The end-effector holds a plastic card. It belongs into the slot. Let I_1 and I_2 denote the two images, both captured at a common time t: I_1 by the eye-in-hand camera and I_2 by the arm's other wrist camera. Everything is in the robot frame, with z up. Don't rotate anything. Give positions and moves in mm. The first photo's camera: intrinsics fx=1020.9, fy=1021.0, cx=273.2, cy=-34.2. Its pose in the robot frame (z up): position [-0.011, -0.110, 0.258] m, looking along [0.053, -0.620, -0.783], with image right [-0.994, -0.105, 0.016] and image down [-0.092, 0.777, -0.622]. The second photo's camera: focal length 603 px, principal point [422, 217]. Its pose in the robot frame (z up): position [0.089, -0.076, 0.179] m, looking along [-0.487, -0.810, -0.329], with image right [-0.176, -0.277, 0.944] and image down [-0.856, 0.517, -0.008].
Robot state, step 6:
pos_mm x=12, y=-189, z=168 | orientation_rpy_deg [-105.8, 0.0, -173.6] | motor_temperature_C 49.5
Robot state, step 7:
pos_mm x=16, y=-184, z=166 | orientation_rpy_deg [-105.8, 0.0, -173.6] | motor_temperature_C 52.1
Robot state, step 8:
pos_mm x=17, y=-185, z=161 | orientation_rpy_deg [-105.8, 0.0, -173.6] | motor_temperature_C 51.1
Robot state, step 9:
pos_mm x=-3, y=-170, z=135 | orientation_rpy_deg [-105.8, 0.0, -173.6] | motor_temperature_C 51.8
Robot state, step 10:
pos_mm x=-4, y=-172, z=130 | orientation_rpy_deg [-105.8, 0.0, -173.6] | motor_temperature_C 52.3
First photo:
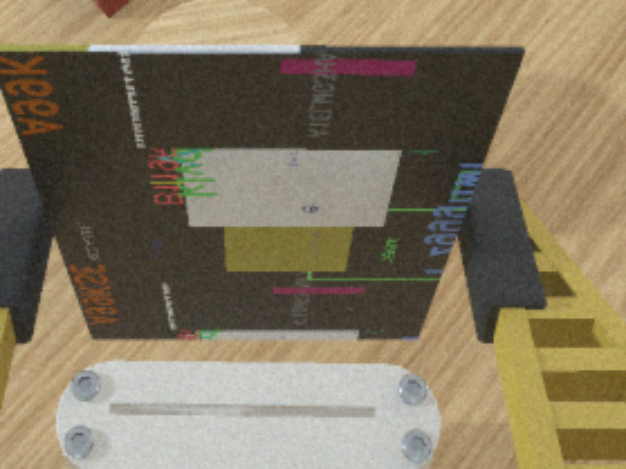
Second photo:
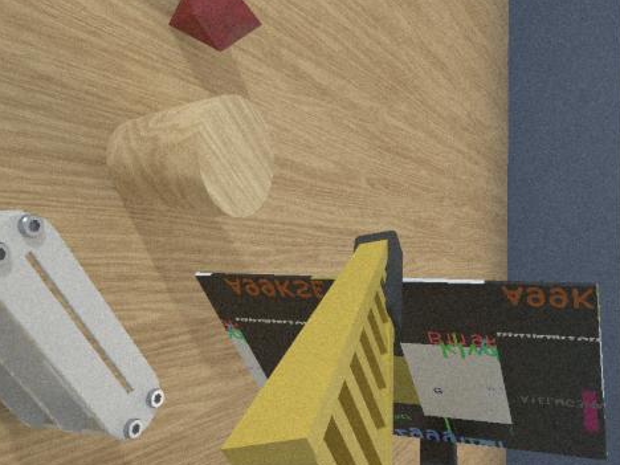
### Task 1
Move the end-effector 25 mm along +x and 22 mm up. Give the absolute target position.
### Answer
x=21, y=-172, z=152
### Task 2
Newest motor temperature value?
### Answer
52.3 C
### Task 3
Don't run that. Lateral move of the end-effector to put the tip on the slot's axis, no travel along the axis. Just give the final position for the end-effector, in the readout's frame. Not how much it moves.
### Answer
x=-1, y=-174, z=130
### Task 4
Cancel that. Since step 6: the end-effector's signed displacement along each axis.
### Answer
x=-16, y=17, z=-38
